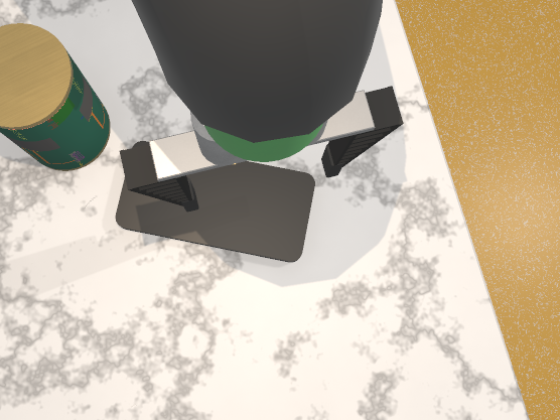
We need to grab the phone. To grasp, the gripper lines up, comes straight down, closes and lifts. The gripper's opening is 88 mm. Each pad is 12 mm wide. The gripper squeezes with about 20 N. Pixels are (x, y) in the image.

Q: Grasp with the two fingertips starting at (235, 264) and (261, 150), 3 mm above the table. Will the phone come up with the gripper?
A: Yes.
